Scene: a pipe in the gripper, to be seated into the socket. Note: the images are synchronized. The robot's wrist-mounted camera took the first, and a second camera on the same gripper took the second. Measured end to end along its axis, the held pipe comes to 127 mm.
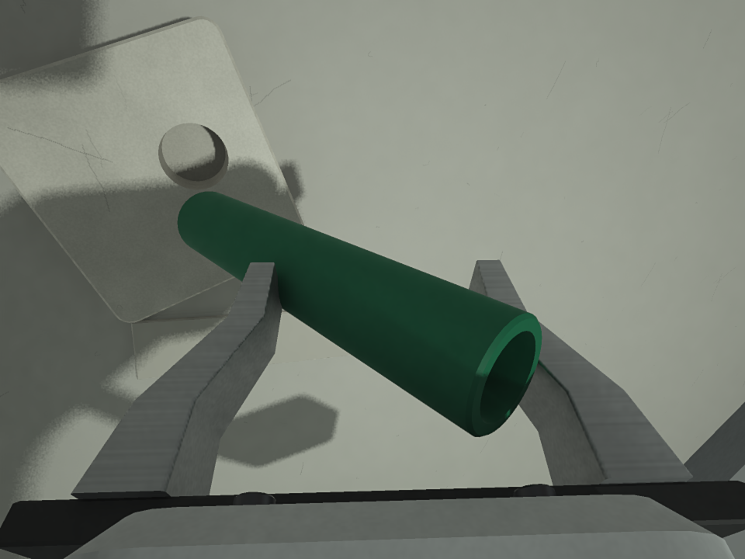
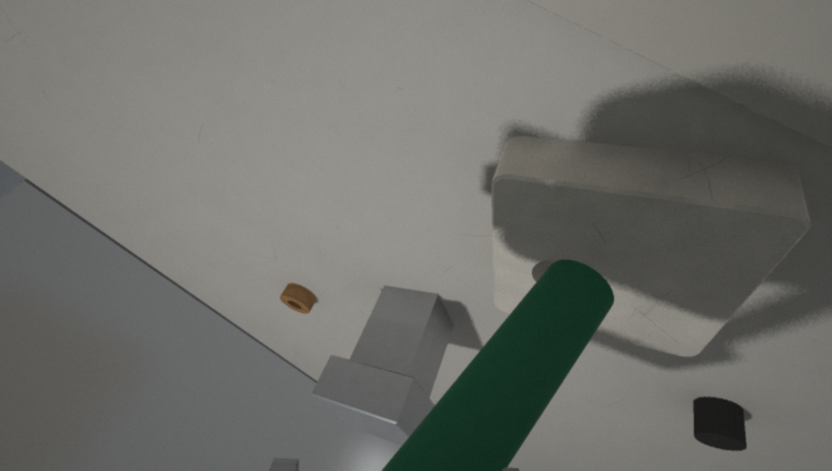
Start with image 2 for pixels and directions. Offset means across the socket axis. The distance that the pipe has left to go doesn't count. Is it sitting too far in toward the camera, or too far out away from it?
Too far in toward the camera
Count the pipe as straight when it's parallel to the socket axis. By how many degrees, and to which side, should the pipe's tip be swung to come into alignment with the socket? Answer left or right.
19.6 degrees, left
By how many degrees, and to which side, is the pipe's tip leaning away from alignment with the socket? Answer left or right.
19.6 degrees, right
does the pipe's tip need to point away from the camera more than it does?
no
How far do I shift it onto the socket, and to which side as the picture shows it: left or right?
6 mm to the left
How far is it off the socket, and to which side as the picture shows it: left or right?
6 mm to the right
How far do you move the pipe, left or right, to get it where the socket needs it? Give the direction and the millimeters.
6 mm left
